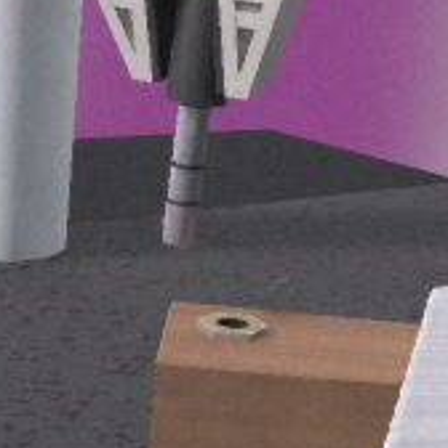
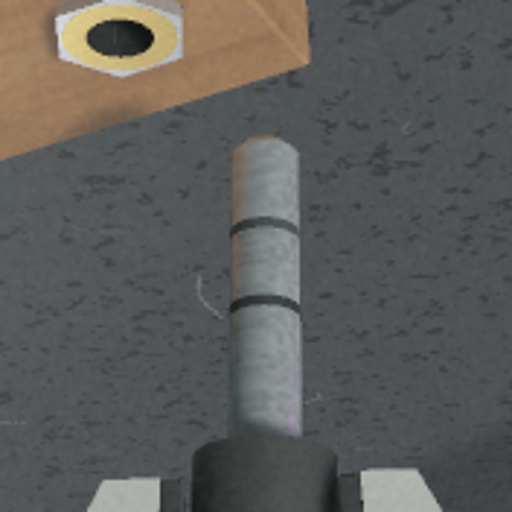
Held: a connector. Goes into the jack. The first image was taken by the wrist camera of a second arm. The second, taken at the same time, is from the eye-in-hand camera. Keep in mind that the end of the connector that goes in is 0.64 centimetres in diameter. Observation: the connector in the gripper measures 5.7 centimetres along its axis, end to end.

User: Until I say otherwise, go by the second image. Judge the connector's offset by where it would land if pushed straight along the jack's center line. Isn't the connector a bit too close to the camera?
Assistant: Yes
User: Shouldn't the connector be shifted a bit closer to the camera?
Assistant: No
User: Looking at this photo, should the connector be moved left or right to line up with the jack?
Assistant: It should be moved left.
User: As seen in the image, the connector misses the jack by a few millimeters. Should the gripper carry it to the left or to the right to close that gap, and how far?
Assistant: To the left, 13.9 mm
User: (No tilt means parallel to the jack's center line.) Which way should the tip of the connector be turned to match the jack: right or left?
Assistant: Left
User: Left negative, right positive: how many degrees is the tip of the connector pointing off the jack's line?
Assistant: 3°
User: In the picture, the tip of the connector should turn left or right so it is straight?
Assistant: left
